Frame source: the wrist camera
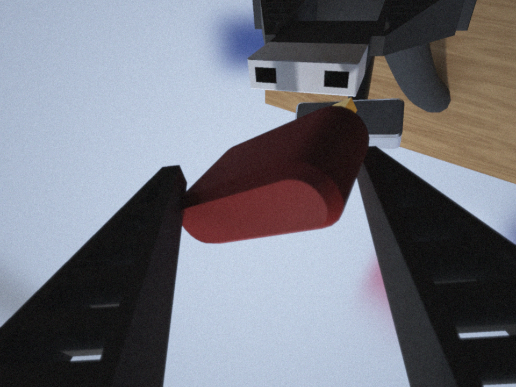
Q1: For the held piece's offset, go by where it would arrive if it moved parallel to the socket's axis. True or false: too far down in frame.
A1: True
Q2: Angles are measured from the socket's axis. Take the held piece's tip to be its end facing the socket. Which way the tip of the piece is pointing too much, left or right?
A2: It points too much to the right.
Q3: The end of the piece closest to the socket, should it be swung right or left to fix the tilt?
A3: It should be swung left.
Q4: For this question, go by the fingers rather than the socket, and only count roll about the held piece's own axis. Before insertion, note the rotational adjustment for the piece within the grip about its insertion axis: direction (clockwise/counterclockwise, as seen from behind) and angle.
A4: Clockwise, 27.7°
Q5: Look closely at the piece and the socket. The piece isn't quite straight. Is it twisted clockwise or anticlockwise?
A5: anticlockwise
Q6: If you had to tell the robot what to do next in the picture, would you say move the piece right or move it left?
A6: I'd say move it left.
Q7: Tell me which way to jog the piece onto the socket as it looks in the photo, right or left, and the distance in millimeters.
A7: Left, 6 millimeters
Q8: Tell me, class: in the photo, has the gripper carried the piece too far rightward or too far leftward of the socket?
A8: It has carried it too far rightward.
